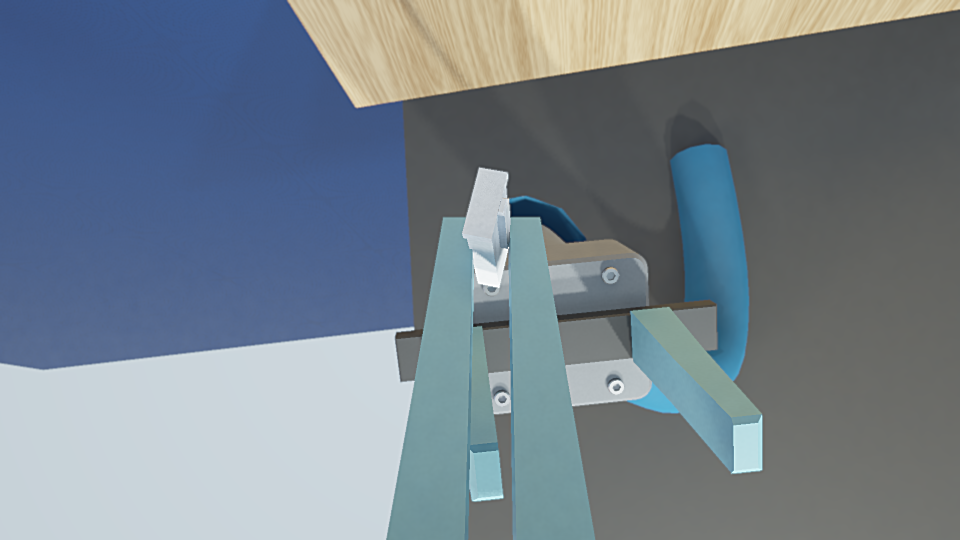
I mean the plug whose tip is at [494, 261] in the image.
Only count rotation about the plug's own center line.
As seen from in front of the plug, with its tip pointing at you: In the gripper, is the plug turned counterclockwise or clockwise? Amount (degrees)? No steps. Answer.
counterclockwise, 13°
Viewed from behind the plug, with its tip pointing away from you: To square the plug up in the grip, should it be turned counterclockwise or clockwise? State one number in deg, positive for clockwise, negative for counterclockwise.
-13
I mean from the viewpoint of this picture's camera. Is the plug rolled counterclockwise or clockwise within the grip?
clockwise
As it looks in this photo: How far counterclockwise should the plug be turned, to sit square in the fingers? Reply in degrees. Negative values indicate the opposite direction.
13
